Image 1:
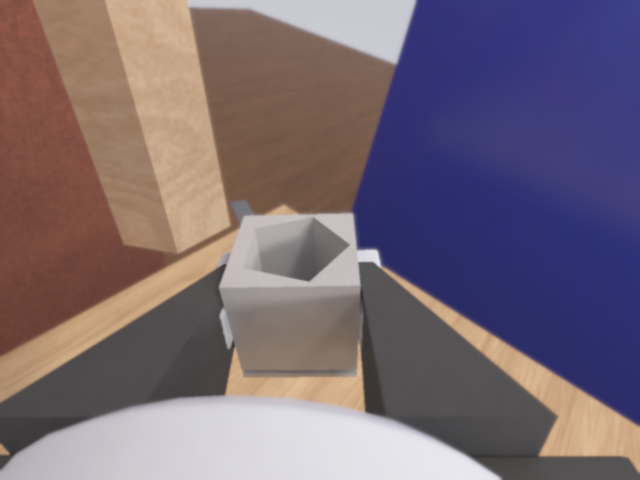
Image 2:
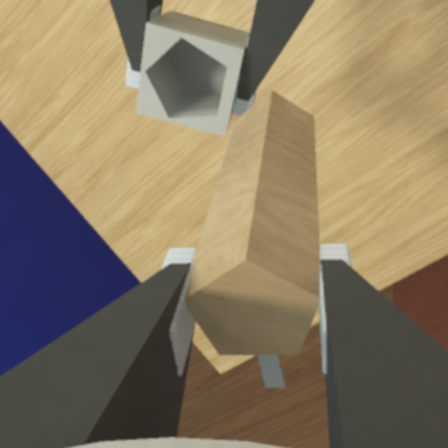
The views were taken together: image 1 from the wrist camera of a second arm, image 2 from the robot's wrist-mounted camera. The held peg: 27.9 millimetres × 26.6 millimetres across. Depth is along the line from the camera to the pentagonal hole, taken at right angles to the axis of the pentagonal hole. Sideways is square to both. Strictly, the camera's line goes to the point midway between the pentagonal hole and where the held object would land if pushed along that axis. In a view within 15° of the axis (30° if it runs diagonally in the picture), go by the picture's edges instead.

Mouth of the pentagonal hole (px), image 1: (294, 245)
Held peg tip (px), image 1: (179, 227)
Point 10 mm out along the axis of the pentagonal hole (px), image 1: (291, 213)
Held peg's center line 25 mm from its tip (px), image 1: (155, 139)
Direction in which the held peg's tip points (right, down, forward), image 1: [0.04, 0.86, 0.51]
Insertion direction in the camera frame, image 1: [0.04, 0.81, 0.59]
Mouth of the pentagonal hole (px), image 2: (187, 82)
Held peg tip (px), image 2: (275, 130)
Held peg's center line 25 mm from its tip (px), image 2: (271, 163)
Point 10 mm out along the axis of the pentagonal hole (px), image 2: (182, 90)
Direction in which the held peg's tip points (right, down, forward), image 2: [0.05, -0.57, 0.82]
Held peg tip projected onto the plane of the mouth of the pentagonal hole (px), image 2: (275, 129)
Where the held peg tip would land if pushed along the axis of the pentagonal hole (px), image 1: (180, 231)
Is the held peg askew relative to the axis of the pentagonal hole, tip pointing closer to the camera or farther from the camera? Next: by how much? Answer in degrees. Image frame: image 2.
5° closer
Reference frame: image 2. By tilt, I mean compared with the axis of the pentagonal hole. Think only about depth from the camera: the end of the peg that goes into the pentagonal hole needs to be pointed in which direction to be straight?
Away from the camera
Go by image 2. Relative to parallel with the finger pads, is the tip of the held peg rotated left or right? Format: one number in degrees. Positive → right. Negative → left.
1
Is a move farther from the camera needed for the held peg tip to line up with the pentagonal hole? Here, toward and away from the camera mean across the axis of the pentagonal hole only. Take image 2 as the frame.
No
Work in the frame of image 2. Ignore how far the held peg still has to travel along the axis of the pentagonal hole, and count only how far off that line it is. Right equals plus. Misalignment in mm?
34.2 mm
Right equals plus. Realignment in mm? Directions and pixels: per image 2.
-34.2 mm
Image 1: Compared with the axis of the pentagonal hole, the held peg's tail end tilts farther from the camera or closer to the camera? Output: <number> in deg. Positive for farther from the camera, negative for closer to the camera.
5
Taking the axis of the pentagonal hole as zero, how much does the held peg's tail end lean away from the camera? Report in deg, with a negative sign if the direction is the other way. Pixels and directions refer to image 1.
5
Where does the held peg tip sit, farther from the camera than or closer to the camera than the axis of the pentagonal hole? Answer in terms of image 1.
Farther
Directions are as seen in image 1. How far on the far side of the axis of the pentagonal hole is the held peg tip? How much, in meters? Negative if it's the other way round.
0.0182
